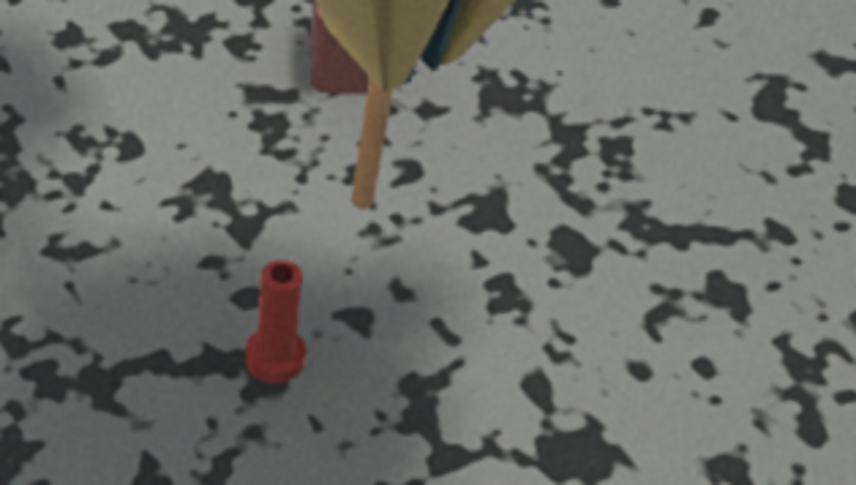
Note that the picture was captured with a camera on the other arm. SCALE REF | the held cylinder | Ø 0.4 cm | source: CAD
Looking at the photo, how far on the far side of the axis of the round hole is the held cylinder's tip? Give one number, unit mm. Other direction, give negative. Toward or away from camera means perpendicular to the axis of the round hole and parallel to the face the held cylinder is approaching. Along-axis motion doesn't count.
10.5
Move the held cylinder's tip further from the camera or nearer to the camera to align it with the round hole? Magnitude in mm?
nearer, 10.5 mm
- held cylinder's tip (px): (361, 202)
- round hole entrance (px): (282, 273)
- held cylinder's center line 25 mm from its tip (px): (379, 96)
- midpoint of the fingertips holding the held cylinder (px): (391, 44)
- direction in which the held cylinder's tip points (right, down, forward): [0.03, 0.60, 0.80]
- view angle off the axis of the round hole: 42°
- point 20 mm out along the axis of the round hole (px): (288, 194)
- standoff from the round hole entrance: 9.0 mm
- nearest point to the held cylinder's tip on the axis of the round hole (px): (284, 238)
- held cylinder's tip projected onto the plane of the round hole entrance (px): (357, 237)
